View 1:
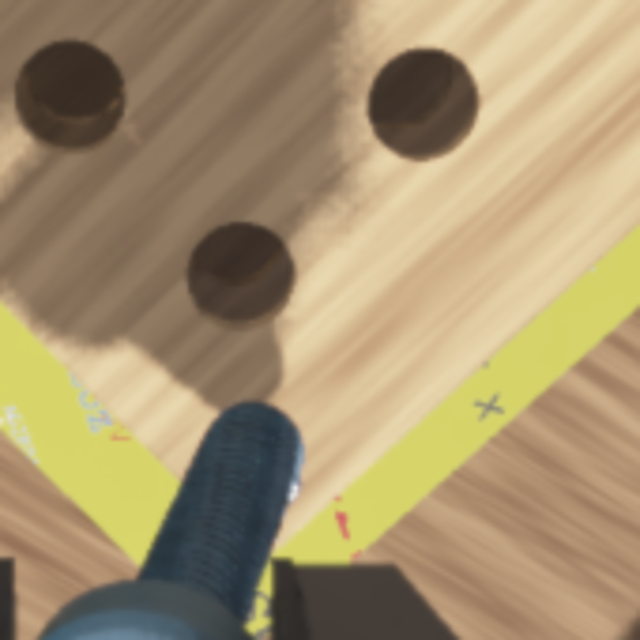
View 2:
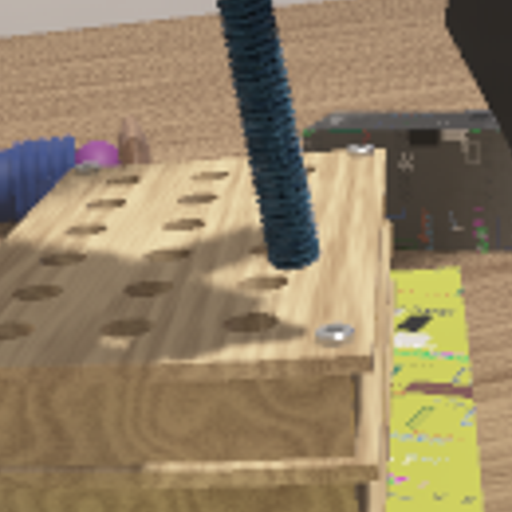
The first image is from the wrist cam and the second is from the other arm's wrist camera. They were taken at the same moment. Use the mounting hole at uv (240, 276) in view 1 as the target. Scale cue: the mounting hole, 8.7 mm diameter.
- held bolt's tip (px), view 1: [254, 447]
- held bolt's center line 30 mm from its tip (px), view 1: [191, 598]
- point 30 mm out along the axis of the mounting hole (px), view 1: [258, 366]
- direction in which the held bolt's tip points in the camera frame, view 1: [0.18, -0.42, 0.89]
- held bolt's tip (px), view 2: [295, 259]
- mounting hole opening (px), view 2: [251, 322]
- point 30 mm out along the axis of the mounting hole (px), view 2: [233, 134]
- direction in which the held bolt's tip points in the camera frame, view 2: [0.22, 0.95, 0.23]
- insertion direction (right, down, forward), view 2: [0.11, 0.99, 0.08]
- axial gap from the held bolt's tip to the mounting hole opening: 12.1 mm
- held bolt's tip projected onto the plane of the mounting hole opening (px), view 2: [301, 335]
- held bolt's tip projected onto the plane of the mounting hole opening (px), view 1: [248, 407]
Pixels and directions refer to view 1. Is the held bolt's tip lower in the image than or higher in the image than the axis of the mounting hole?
lower
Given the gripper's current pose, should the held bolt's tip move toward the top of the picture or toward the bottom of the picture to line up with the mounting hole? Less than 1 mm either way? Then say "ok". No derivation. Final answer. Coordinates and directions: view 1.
up
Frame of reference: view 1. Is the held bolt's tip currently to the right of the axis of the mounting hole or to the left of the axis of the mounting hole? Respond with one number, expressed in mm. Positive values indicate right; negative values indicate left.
+0.7
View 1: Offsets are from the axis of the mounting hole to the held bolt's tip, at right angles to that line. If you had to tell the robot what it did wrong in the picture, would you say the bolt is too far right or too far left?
I'd say it's too far right.
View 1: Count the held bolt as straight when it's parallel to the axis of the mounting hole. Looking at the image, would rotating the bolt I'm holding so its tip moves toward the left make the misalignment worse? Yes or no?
No
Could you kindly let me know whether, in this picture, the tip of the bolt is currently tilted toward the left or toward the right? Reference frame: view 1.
The tip is tilted toward the right.
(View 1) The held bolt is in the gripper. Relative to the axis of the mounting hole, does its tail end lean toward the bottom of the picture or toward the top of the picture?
down
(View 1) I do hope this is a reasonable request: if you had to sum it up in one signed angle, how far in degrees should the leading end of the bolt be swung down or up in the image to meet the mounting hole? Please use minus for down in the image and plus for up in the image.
-4°
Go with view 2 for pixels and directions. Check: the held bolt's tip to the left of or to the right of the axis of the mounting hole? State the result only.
right
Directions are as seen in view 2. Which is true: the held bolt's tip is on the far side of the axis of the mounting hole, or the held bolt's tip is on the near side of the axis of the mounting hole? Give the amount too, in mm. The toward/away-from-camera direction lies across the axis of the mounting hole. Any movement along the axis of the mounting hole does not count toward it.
near side, 7.8 mm
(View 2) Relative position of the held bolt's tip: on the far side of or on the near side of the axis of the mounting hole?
near side
